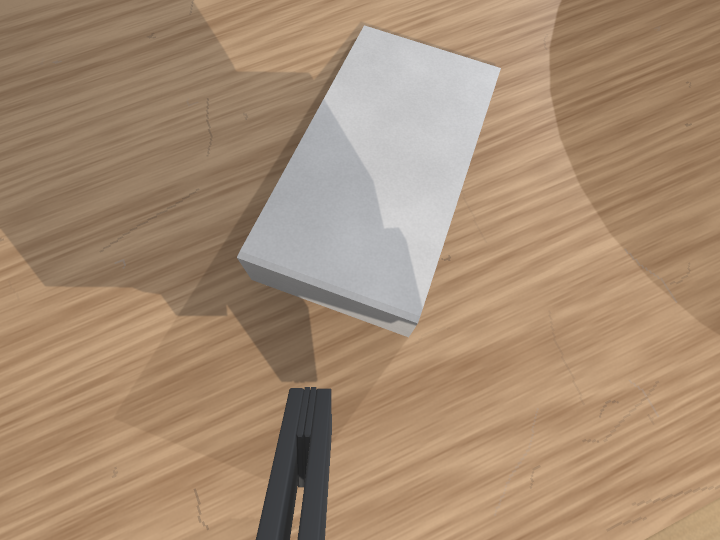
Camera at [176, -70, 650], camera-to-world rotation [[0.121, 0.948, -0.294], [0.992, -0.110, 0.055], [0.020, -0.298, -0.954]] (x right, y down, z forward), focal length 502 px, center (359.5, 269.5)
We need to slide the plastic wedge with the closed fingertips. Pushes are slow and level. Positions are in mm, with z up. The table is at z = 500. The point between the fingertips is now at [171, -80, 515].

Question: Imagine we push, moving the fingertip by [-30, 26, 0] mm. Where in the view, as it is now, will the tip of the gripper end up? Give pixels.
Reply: [394, 286]

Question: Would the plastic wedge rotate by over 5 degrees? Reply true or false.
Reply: true
